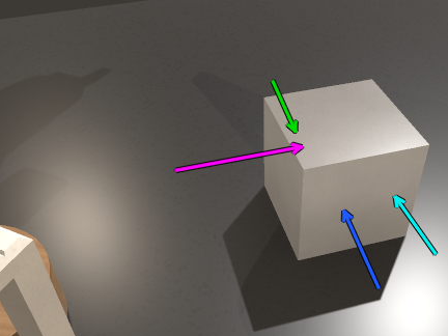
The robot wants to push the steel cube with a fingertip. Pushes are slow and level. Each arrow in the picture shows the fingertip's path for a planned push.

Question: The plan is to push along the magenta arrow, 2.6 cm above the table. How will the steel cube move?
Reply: It slides, and turns clockwise by about 30° (seen from above).
